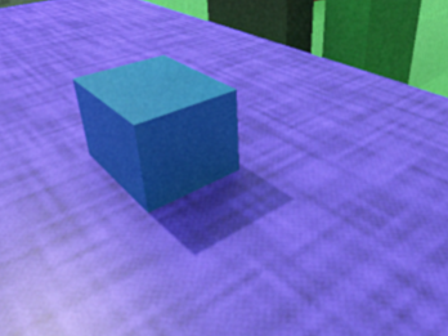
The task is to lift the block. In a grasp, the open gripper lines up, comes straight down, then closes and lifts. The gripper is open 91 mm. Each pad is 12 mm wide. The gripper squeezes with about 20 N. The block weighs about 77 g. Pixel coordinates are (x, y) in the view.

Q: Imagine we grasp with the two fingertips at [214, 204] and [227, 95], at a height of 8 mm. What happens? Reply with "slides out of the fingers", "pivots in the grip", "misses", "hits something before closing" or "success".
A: slides out of the fingers
